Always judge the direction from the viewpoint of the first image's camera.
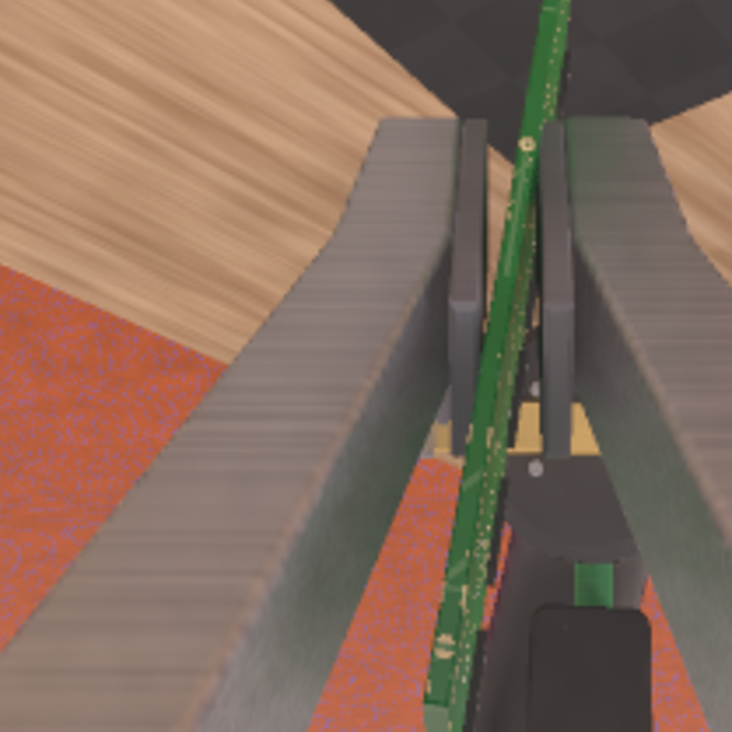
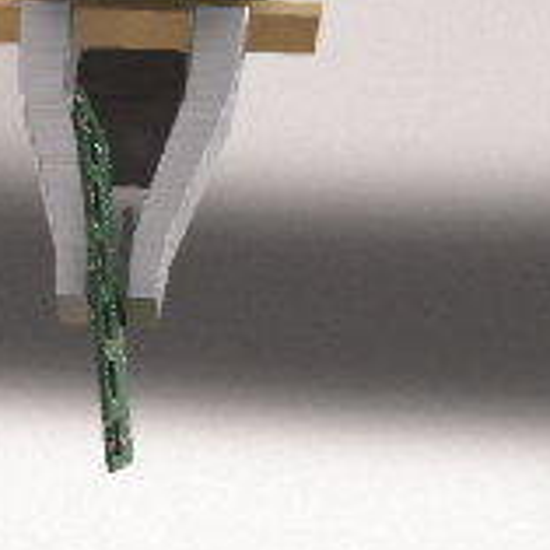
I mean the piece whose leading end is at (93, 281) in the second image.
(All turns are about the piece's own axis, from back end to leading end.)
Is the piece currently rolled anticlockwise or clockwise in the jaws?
clockwise
